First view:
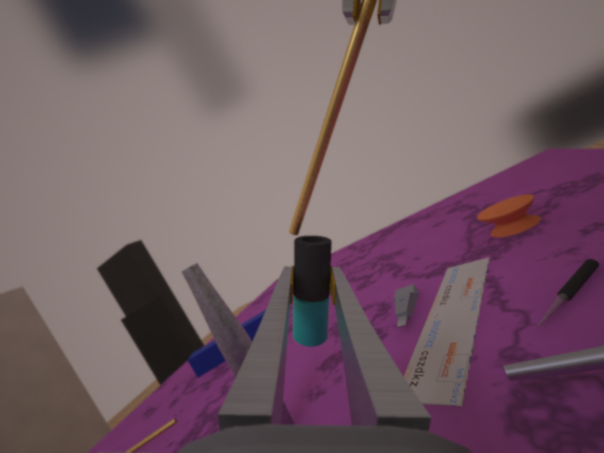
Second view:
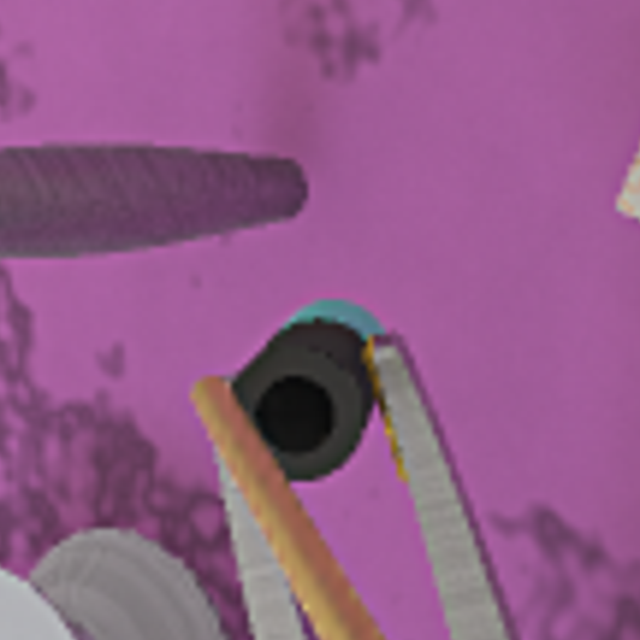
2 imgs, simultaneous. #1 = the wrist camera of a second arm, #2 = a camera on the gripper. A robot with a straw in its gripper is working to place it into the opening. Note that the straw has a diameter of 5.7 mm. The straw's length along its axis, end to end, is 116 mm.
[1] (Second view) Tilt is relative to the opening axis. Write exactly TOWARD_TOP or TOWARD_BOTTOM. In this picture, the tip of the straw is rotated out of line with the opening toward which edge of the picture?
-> TOWARD_TOP

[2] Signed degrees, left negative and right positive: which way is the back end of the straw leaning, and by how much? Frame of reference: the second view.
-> +18.8°

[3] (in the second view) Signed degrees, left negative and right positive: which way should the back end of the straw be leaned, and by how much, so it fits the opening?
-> -18.8°

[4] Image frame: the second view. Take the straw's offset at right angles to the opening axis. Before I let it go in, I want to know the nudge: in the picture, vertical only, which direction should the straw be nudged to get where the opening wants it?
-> Down

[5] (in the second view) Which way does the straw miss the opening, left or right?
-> left

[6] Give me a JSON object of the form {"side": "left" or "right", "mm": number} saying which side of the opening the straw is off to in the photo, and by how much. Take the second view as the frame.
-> {"side": "left", "mm": 11.9}

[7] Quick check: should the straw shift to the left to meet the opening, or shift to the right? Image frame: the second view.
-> It should shift to the right.
